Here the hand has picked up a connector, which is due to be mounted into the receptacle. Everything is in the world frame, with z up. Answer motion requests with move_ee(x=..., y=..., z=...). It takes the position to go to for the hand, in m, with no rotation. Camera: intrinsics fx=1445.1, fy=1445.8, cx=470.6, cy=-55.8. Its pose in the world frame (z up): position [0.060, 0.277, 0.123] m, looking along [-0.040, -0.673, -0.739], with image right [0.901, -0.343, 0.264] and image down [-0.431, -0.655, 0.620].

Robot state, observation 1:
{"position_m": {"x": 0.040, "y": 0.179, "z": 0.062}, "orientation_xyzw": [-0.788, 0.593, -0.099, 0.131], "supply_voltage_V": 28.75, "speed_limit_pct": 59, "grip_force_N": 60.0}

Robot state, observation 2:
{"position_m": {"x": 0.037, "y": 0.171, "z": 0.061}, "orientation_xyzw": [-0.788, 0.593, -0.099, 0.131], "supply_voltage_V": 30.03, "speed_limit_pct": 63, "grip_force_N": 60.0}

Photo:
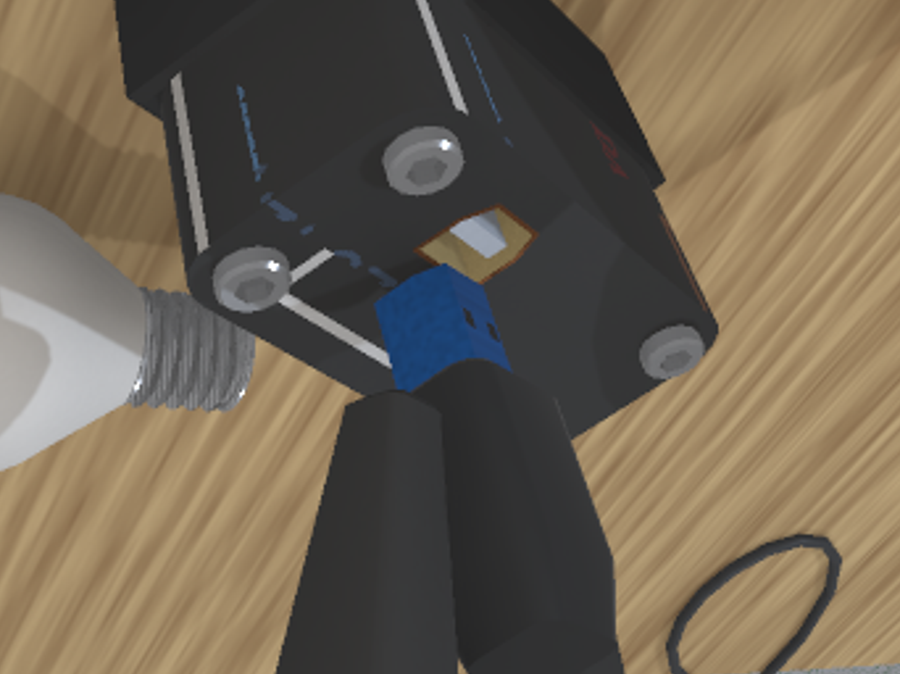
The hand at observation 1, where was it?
{"x": 0.040, "y": 0.179, "z": 0.062}
